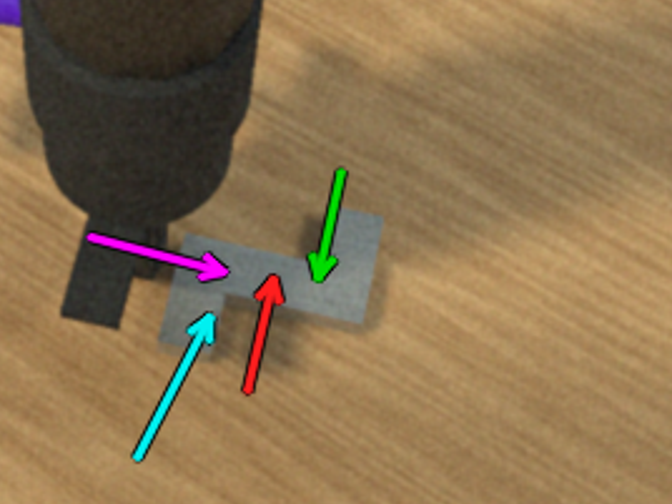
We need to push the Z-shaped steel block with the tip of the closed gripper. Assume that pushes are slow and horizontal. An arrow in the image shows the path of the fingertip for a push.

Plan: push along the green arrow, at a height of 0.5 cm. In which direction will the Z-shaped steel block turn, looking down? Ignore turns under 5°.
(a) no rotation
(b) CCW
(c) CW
c
